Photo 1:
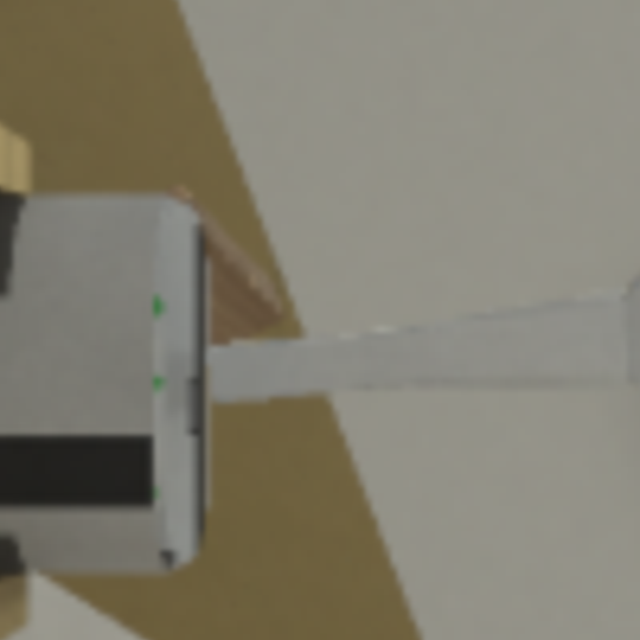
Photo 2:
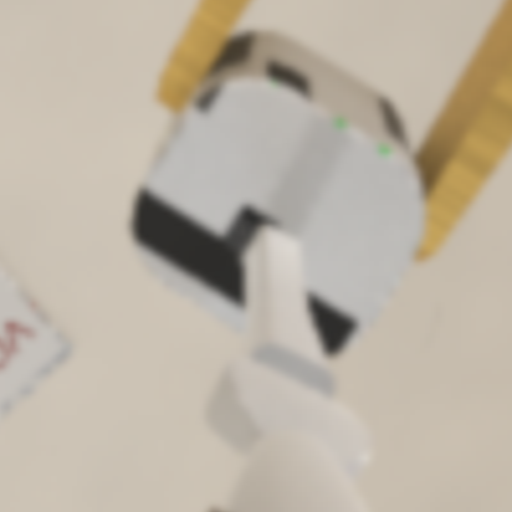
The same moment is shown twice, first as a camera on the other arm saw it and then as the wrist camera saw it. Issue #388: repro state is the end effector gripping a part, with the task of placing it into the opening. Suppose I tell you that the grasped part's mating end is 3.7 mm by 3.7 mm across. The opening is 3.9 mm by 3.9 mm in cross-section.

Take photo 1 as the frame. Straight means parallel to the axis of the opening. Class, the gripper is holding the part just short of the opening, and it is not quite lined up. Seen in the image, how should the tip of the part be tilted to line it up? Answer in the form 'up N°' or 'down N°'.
up 5°

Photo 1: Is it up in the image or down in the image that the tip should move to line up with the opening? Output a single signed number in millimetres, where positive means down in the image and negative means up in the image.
2

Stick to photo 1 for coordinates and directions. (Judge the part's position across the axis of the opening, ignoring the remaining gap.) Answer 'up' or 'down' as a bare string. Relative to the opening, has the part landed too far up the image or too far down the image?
up

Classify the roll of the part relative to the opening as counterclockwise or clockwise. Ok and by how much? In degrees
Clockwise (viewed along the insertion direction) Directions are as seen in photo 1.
Can't tell exactly from this view: somewhere between 6 degrees clockwise and 22 degrees counterclockwise. I'd look again from closer, or from another side.
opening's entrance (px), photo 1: [192, 405]
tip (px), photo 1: [213, 374]
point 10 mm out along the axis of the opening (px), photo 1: [347, 405]
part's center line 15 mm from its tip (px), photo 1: [443, 353]
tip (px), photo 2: [271, 250]
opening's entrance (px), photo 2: [251, 233]
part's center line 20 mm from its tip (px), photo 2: [280, 347]
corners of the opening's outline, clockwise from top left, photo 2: [244, 202], [282, 225], [258, 264], [220, 240]
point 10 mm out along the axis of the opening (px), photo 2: [247, 266]
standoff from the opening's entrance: 1 mm
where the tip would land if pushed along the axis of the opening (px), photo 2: [271, 245]
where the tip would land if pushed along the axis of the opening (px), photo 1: [192, 374]
